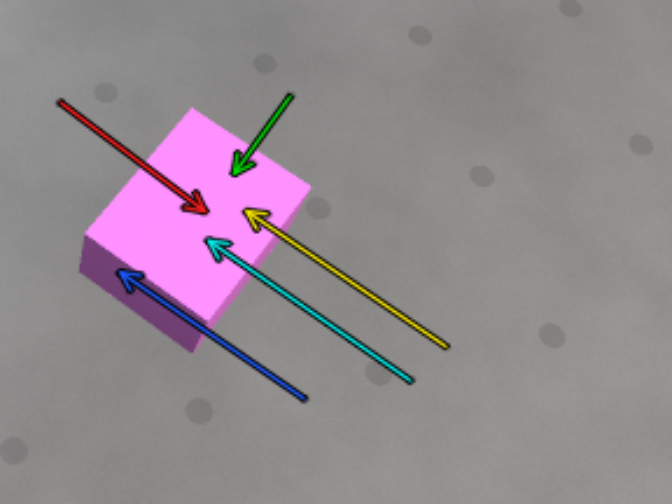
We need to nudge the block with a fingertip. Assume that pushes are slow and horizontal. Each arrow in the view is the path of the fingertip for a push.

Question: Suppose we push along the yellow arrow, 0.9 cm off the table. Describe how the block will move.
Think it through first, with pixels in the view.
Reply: The push goes from [446, 346] to [246, 211].
In the view, it goes mostly left.
The center of mass is at [192, 230]. Projected to the push's height, it's at [190, 235].
The push's line passes above the center of mass.
Pushing left, above the center of mass, turns it counterclockwise.
Answer: It slides, and turns counterclockwise by about 20° (seen from above).
